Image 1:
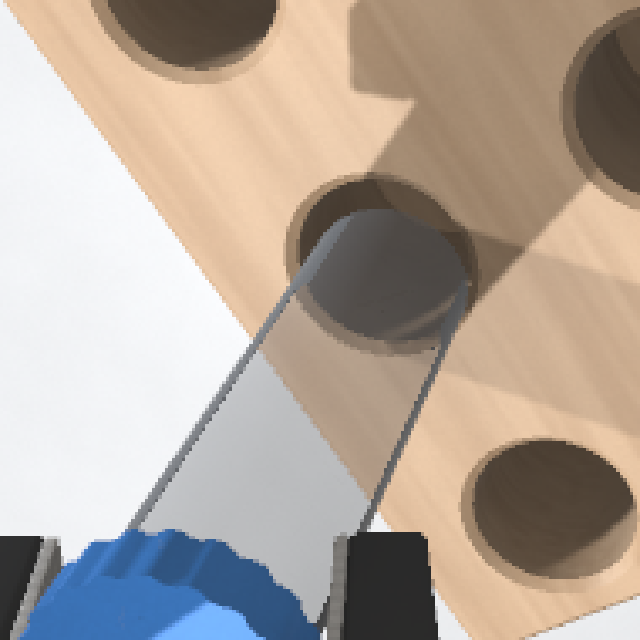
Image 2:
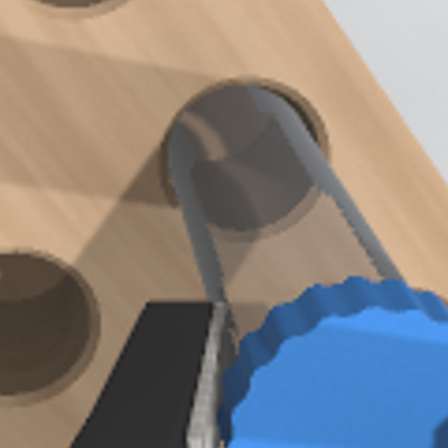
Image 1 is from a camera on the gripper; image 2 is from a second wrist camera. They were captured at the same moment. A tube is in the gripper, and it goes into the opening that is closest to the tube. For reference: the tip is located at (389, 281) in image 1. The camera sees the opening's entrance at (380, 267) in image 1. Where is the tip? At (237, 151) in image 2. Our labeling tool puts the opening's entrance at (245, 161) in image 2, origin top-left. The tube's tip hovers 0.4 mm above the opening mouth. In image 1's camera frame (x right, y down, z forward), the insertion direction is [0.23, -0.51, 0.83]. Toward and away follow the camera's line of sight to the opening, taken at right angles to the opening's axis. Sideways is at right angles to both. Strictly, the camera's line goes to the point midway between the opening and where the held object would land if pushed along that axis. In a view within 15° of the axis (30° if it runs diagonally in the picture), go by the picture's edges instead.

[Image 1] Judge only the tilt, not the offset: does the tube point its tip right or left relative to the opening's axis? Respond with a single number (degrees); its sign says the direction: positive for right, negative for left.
-0.7

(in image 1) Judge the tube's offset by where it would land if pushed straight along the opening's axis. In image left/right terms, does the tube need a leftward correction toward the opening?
Yes

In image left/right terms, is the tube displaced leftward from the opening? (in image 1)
No

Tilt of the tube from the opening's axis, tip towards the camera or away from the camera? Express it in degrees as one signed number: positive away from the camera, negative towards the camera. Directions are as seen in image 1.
1.2

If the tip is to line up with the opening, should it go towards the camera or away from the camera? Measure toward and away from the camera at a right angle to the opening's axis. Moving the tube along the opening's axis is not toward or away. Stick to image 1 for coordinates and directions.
towards
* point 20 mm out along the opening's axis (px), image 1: (344, 326)
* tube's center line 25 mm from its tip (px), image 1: (348, 356)
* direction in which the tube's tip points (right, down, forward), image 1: [0.21, -0.51, 0.84]
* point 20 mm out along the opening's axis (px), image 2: (266, 197)
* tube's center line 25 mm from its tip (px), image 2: (259, 199)
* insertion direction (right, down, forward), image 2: [-0.23, -0.29, 0.93]
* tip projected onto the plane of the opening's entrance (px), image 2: (237, 150)
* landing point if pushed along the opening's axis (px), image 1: (390, 280)

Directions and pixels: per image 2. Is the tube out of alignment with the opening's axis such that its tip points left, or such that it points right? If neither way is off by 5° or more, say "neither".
neither

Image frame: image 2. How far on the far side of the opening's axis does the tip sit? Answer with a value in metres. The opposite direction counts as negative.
-0.0025

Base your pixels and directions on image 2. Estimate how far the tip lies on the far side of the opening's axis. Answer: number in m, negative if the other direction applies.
-0.0025
